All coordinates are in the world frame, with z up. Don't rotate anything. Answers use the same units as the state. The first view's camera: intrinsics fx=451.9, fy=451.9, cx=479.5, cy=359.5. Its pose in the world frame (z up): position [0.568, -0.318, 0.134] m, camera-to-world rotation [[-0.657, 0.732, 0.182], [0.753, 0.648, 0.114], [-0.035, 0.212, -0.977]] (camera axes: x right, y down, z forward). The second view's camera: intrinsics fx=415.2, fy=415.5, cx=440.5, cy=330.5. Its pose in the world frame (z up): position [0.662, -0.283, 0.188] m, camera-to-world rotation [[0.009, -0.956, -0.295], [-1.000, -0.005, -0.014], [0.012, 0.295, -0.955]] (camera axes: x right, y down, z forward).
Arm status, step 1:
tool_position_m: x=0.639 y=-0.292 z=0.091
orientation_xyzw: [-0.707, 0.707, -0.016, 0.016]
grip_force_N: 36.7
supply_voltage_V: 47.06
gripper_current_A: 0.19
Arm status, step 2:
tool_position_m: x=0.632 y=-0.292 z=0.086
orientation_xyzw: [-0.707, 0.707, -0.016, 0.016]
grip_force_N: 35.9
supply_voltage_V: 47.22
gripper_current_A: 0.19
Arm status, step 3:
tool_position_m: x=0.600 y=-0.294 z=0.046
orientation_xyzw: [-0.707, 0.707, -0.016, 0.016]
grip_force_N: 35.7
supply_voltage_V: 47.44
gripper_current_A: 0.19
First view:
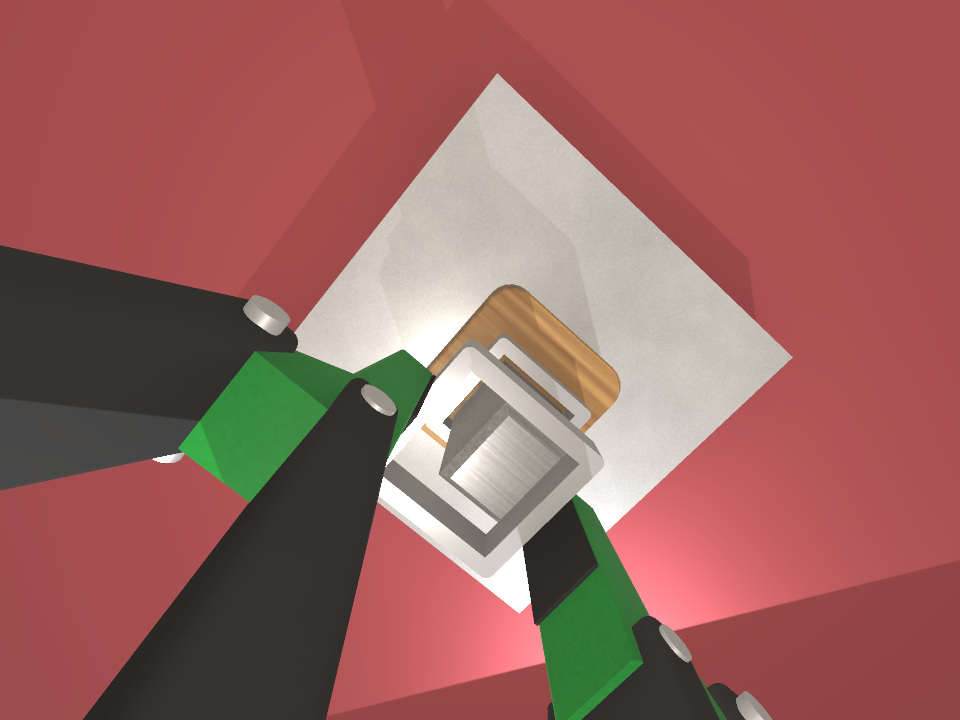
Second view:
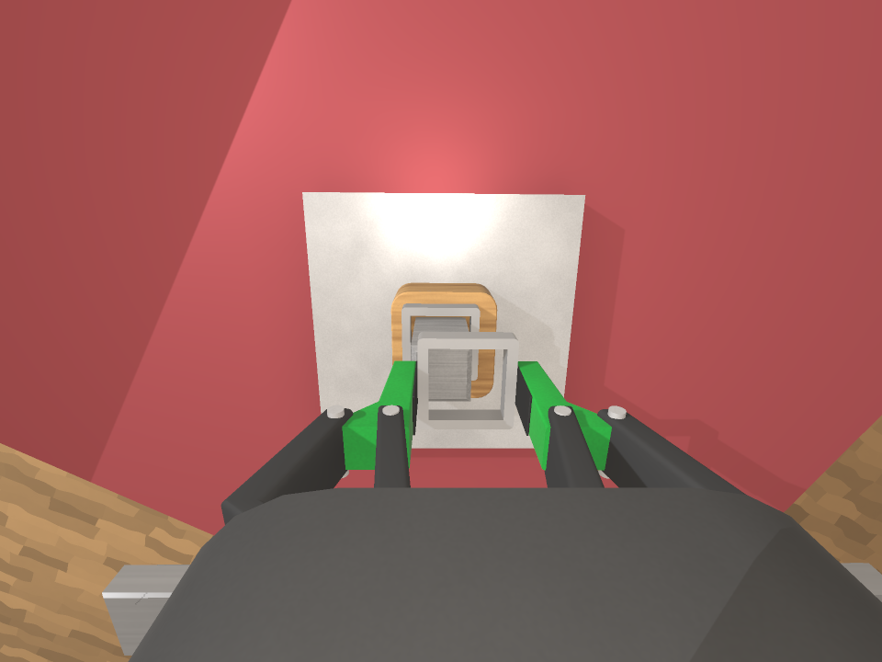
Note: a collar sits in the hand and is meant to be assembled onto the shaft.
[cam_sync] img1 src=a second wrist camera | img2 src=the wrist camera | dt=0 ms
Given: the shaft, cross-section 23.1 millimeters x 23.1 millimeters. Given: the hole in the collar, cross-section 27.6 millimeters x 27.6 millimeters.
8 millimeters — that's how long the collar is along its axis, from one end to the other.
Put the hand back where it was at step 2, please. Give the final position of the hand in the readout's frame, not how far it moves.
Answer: x=0.632 y=-0.292 z=0.086
